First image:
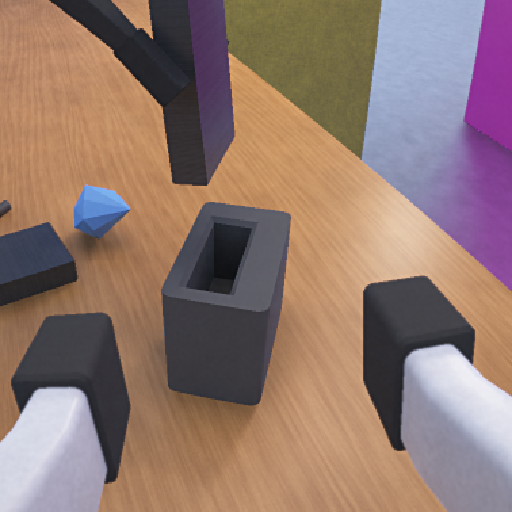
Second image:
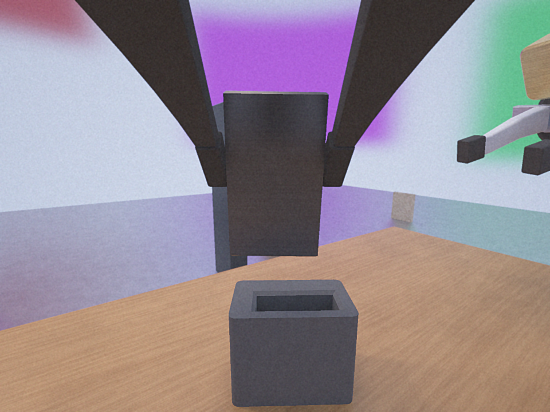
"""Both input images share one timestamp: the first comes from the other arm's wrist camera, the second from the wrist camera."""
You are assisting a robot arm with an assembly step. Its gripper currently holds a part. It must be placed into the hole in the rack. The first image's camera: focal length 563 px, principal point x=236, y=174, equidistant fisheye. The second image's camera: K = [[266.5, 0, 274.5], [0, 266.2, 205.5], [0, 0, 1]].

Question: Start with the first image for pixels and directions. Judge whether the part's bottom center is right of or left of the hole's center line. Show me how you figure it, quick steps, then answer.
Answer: Bottom at x=206, y=160, hole at x=221, y=251
Gap along the axis ≈ 32.3 mm
Pushed straight in, it lands at x=205, y=230
Its miss has a component of 15.6 px left
Scale that way ≈ 2.52 px/mm
Offset = 15.6 / 2.52 = 6.2 mm
So: left

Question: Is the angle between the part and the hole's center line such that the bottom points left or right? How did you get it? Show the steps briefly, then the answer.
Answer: Bottom at x=206, y=160
50 mm back along its center line: x=192, y=31
If it were straight, that would be at x=208, y=31
The difference has a component of 15.5 px left
At about 2.9 px/mm, that's 15.5 / 2.9 = 5.3 mm
Its tail end leans asin(5.3 / 50) = 6° that way, so its bottom points right
So: right

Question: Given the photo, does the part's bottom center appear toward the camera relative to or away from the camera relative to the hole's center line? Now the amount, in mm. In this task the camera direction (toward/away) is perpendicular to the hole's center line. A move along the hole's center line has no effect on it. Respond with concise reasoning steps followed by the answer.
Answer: The first image: bottom at x=206, y=160, hole at x=221, y=251
The second image: bottom at x=273, y=250, hole at x=296, y=300
Let g be the gap along the axis, d the offset away from the first image's camera, and s the offset to the right in the first image
s ≈ -6.2 mm
In the first image it looks 34.4 mm out along the axis: 0.8 g + 0.59 d + 0.01 s = 34.4
In the second image it looks -11.3 mm across the axis (right is positive): -0.94 d - 0.34 s = -11.3
Solving: g = 32.6 mm, d = 14.3 mm
So: away, 14.3 mm

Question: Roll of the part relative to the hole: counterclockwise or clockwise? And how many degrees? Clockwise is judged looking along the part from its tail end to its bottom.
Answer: clockwise, 1°

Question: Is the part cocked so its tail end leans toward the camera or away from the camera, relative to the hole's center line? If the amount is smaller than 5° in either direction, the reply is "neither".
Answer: neither
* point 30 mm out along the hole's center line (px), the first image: x=222, y=184
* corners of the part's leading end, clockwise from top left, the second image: x=235, y=245, x=312, y=246, x=315, y=256, x=232, y=255
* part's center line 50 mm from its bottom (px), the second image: x=275, y=146
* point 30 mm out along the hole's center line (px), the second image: x=297, y=248
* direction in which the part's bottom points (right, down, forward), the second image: [-0.01, 0.95, 0.31]
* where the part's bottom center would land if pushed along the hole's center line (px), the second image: x=273, y=310
